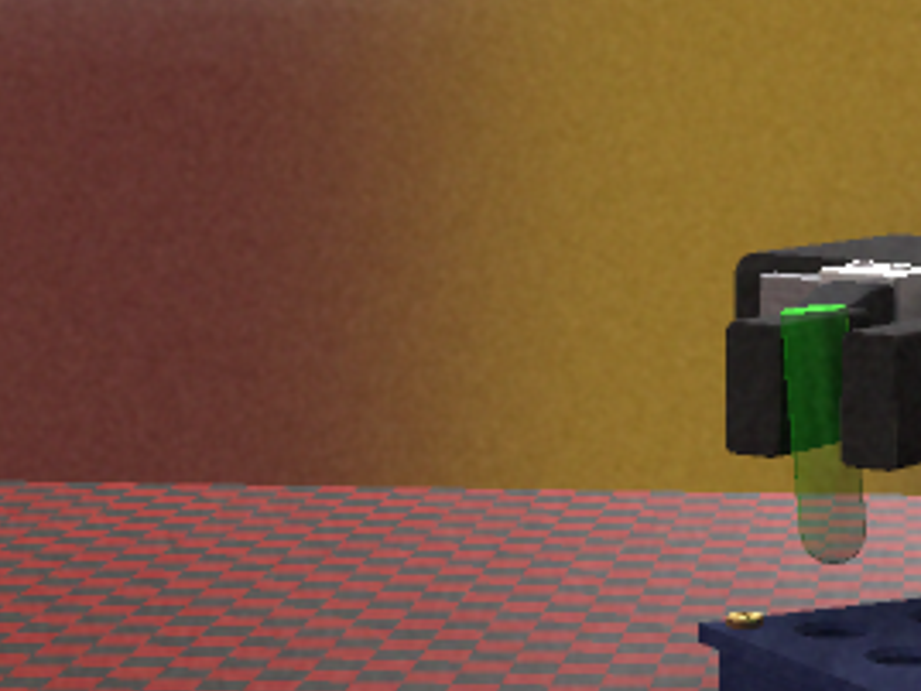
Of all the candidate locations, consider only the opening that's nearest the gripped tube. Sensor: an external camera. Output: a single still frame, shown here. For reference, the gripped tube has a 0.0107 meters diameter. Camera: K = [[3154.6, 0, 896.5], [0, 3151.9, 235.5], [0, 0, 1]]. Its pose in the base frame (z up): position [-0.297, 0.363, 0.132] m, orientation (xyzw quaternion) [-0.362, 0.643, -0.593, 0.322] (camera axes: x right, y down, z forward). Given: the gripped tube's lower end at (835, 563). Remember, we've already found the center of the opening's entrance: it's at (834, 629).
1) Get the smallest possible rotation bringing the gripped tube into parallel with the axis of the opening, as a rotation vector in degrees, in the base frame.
[4, -5, 0]
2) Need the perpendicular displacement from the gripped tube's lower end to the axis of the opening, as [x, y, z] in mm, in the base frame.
[2.1, -1.2, 0.0]
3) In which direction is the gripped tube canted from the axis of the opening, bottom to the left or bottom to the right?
right
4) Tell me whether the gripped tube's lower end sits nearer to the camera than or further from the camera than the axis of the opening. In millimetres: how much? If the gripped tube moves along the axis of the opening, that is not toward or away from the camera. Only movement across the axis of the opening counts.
Hard to tell from this view: somewhere between 8.0 mm nearer and 4.0 mm further. I'd look again from closer, or from another side.
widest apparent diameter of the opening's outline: 68 px
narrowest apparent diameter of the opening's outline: 15 px
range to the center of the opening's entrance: 51.8 cm
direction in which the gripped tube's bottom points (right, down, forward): [0.08, 1.00, 0.05]
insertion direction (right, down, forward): [-0.01, 1.00, 0.09]
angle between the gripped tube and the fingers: 91 deg
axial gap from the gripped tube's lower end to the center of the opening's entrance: 11.5 mm
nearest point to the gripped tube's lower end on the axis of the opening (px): (835, 560)
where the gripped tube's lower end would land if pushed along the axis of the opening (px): (834, 632)
